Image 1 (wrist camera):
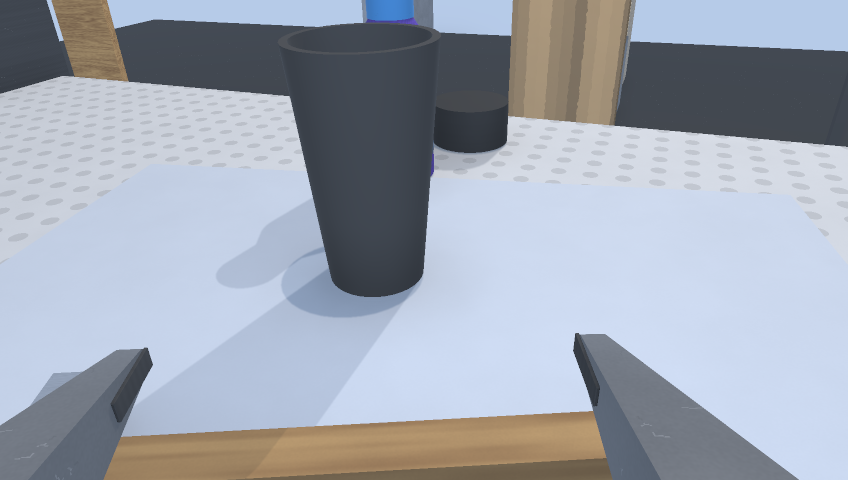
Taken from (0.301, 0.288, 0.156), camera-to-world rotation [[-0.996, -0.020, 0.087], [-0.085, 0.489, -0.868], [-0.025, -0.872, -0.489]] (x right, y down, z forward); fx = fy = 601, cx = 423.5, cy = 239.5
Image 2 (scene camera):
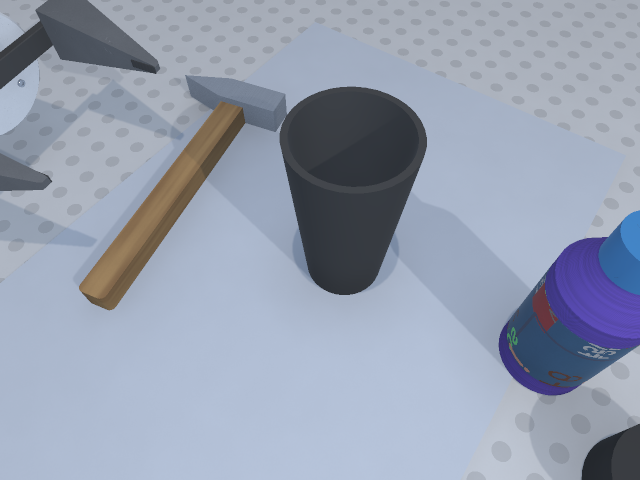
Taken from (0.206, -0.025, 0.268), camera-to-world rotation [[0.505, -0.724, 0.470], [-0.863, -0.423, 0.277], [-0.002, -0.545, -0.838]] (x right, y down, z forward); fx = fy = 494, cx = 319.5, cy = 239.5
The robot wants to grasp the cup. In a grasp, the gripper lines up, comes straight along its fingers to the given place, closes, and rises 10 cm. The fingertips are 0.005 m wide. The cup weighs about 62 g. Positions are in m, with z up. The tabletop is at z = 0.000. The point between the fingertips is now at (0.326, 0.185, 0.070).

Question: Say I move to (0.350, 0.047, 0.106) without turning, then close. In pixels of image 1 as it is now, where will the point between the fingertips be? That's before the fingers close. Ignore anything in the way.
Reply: (355, 49)

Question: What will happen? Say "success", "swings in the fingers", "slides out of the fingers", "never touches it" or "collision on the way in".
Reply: success

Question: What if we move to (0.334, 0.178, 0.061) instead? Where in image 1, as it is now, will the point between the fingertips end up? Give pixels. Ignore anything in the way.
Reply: (337, 359)

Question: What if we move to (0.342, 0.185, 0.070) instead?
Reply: (293, 347)

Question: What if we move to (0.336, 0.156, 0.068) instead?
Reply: (343, 283)

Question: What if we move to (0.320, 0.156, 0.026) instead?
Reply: (410, 402)
